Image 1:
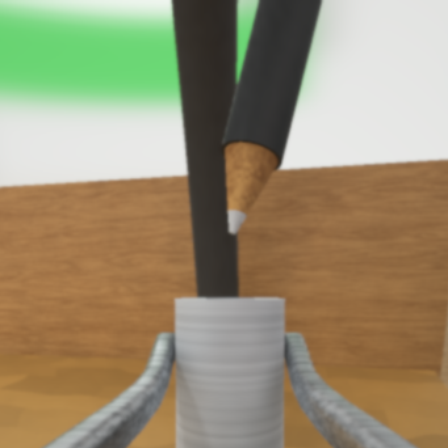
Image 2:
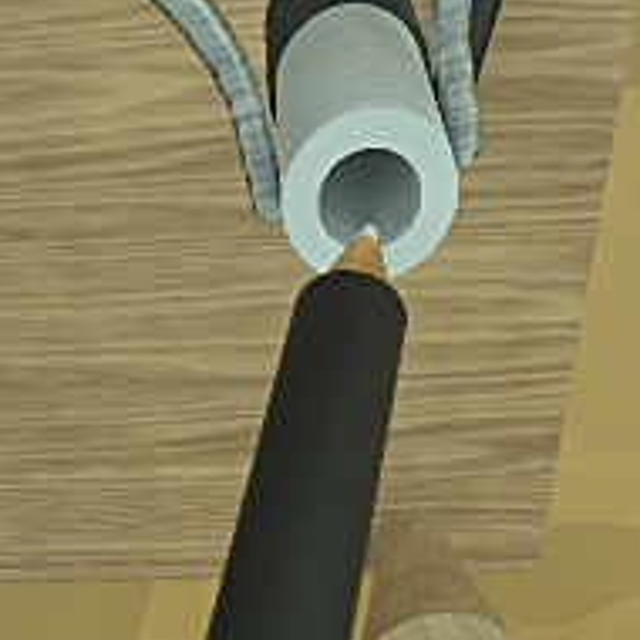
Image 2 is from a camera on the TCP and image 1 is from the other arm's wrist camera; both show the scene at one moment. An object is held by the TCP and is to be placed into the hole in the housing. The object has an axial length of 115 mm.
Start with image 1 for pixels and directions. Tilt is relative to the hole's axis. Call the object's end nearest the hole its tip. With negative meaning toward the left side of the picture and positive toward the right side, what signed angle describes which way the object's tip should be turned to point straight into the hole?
+14°
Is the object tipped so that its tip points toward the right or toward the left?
Its tip points toward the left.
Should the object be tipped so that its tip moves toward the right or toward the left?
Its tip should move toward the right.
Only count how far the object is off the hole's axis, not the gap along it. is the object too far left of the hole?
no
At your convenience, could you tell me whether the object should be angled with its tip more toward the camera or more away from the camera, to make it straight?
Away
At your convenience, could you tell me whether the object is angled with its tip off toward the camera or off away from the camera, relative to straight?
Toward
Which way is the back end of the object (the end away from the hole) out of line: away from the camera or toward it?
Away from the camera
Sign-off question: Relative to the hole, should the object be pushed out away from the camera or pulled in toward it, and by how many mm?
Out away from the camera, 4.0 mm
